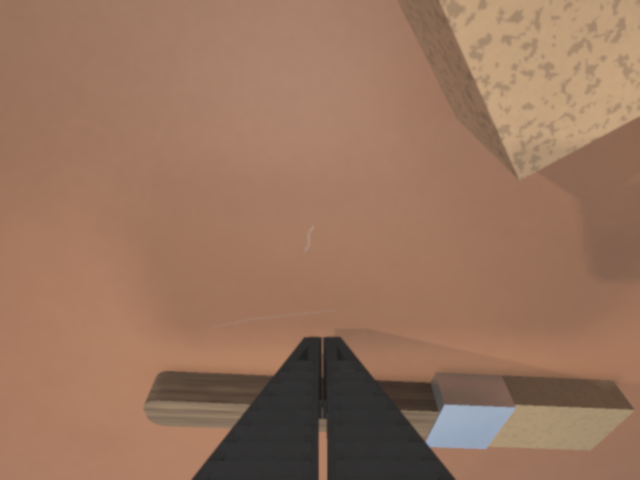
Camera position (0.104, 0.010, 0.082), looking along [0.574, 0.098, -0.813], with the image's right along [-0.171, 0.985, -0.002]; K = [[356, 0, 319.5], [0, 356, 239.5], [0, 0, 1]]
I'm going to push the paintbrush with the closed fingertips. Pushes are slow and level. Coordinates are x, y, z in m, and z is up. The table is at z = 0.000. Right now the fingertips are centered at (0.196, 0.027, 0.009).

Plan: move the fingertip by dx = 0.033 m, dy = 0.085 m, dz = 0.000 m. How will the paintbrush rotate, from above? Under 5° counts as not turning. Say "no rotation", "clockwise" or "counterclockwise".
clockwise

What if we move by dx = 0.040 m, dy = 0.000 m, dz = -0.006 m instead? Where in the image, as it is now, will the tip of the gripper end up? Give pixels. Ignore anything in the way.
(304, 397)

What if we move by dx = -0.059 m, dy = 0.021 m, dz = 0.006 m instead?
(462, 210)
